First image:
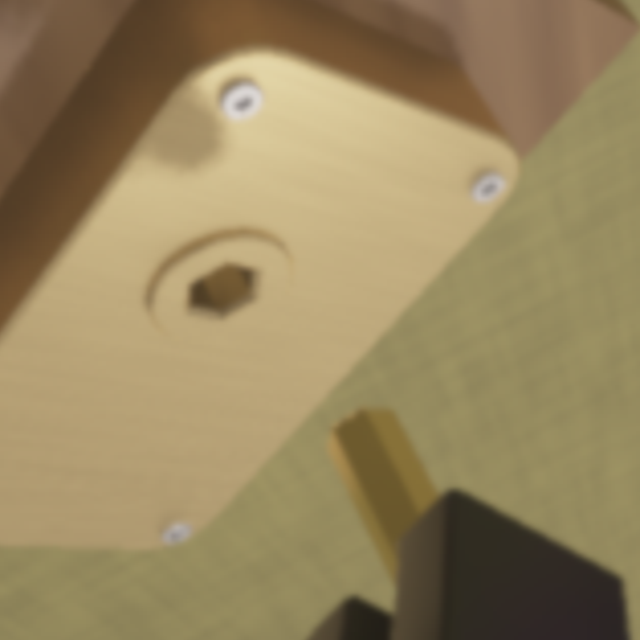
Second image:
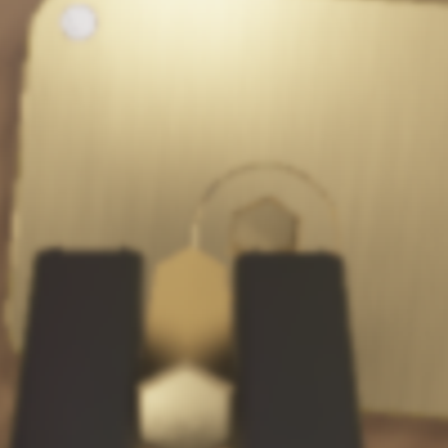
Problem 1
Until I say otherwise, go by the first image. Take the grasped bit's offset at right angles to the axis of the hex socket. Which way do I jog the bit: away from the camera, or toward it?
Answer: away

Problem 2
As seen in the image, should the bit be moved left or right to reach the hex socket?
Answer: Left

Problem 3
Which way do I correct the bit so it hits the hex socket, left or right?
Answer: left

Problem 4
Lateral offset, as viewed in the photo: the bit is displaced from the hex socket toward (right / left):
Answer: Right
